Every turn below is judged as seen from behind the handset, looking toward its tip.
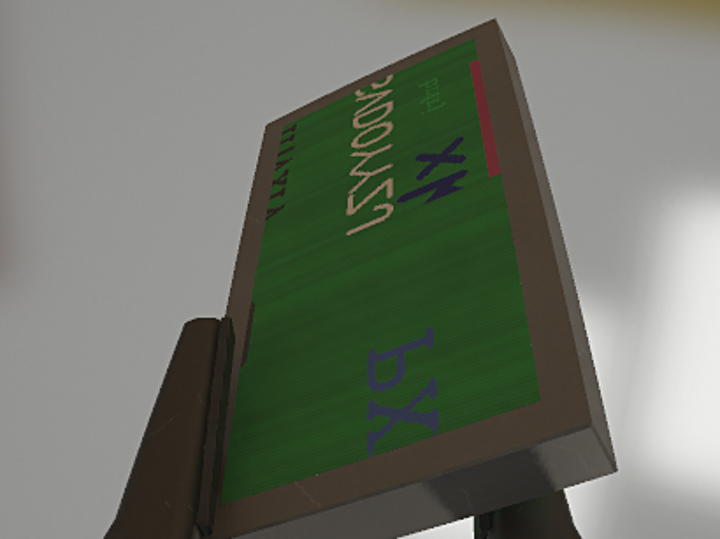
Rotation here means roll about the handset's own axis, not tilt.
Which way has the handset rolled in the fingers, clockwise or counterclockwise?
Counterclockwise
